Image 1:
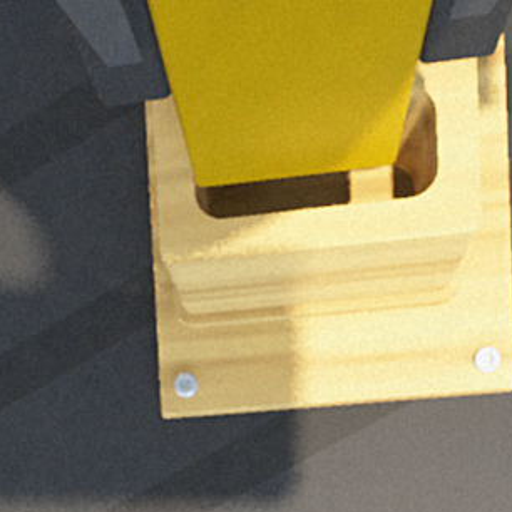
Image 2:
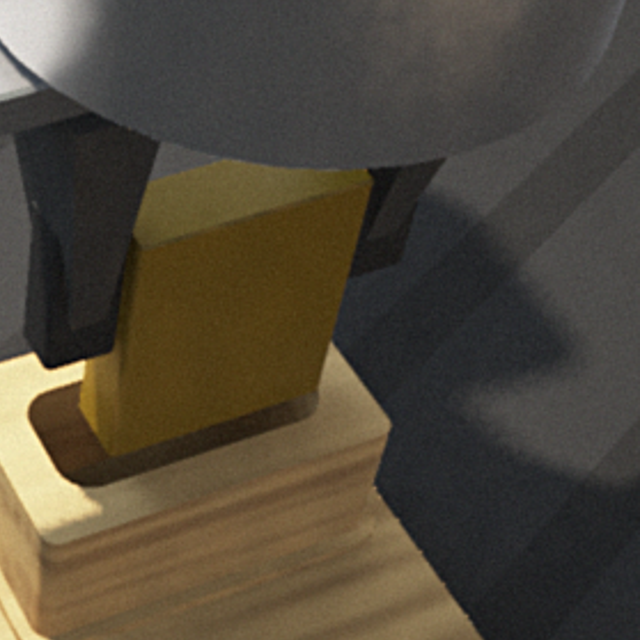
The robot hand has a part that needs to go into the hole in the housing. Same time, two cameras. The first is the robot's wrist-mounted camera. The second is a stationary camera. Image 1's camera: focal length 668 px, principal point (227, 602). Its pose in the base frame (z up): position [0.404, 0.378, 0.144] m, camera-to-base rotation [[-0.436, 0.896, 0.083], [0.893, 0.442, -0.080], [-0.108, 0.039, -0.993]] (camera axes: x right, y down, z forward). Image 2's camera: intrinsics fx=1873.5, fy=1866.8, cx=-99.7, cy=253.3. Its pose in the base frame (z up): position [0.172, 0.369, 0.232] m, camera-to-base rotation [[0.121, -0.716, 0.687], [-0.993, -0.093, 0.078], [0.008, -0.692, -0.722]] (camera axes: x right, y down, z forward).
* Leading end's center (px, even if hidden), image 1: (292, 145)
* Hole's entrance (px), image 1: (313, 153)
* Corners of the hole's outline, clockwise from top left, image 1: (190, 113), (435, 81), (440, 195), (195, 222)
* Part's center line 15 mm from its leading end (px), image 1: (291, 77)
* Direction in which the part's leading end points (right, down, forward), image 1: [0.11, -0.04, 0.99]
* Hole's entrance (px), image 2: (173, 405)
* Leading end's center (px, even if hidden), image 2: (199, 397)
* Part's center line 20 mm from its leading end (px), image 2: (217, 301)
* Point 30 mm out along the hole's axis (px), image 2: (200, 256)
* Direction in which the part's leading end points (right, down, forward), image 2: [-0.01, 0.69, 0.72]
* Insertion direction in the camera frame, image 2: [-0.01, 0.69, 0.72]
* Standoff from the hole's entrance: 1.2 mm
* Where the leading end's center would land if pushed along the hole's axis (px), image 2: (198, 403)
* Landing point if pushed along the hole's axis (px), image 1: (292, 149)

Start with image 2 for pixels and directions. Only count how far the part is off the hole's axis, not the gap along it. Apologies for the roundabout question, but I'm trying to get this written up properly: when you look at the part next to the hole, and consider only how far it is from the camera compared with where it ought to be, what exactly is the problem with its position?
It's too far from the camera

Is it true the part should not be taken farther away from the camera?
Yes

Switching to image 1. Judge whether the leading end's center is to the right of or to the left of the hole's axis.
Left

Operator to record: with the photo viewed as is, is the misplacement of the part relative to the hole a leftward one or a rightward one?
Leftward
